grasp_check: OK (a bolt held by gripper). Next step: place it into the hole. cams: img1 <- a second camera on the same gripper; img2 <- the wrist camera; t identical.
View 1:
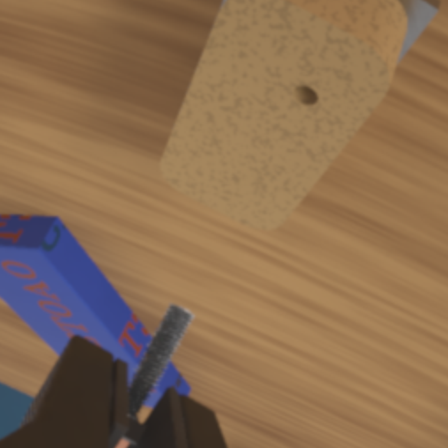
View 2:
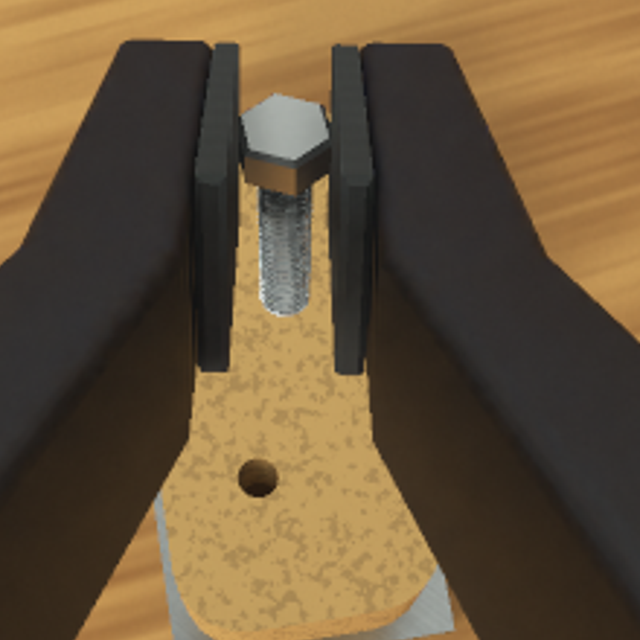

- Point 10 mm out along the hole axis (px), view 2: (256, 454)
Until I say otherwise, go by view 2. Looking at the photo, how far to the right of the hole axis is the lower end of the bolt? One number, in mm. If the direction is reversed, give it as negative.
2.6
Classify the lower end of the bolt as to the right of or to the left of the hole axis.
Right
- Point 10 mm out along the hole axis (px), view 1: (288, 135)
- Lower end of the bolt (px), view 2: (285, 297)
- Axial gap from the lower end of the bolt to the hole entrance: 44.0 mm
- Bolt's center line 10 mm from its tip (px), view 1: (148, 373)
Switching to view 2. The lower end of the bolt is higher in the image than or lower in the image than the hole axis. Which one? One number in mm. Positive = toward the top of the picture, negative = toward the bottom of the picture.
3.9
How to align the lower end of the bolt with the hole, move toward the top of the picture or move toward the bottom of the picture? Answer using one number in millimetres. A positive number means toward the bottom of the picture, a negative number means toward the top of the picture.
3.9
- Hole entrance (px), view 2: (258, 478)
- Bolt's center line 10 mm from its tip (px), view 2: (285, 216)
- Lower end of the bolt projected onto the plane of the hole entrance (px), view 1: (280, 98)
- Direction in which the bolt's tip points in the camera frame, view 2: [0.00, 0.68, 0.73]
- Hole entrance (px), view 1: (305, 95)
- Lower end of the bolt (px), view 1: (182, 309)
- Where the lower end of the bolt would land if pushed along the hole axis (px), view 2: (282, 443)
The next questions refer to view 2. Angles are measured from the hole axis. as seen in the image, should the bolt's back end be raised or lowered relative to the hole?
it should be lowered.
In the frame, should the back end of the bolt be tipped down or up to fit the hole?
down
